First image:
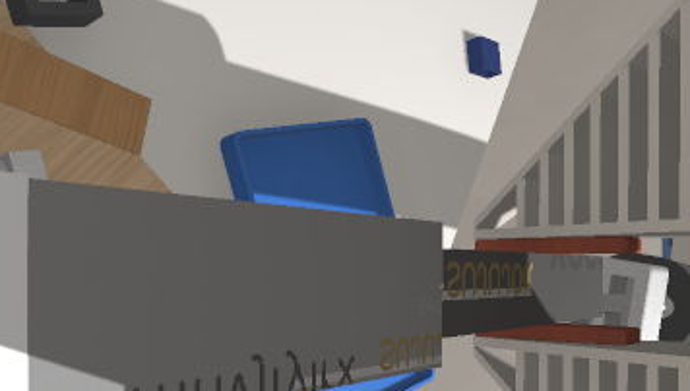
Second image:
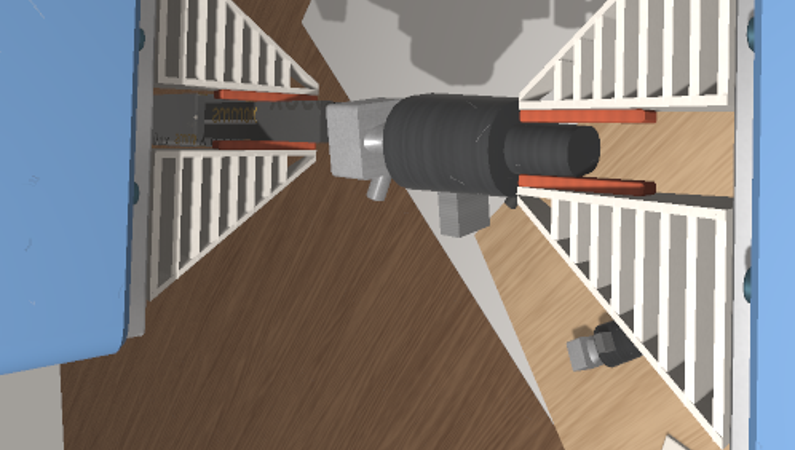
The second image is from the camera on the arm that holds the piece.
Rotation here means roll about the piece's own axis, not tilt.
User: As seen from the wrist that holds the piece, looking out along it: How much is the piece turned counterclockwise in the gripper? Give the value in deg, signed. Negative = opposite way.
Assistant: 9

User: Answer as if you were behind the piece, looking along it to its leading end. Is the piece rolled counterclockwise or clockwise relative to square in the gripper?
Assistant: Counterclockwise
